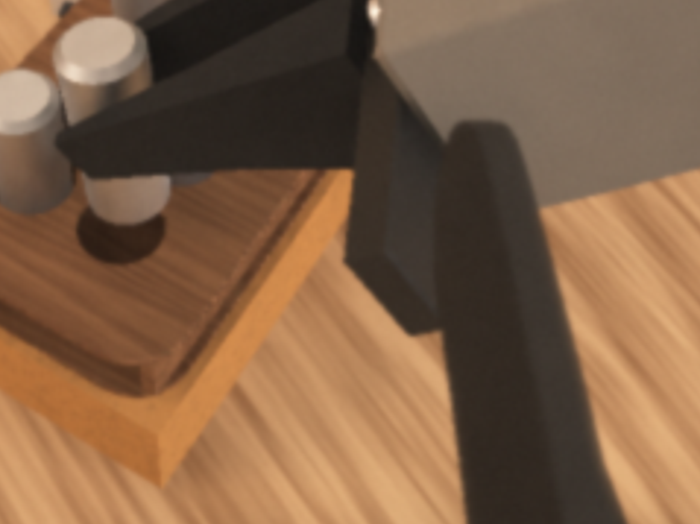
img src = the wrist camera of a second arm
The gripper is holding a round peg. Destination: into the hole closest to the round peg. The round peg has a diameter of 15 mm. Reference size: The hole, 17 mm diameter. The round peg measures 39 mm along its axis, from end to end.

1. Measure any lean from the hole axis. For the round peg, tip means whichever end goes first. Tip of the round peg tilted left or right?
Right
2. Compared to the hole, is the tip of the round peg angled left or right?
Right.
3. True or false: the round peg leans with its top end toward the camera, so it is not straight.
False
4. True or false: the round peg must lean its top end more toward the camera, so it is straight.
True
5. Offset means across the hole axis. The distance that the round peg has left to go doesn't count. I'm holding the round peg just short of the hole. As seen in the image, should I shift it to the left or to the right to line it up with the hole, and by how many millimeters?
To the left, 2.2 mm
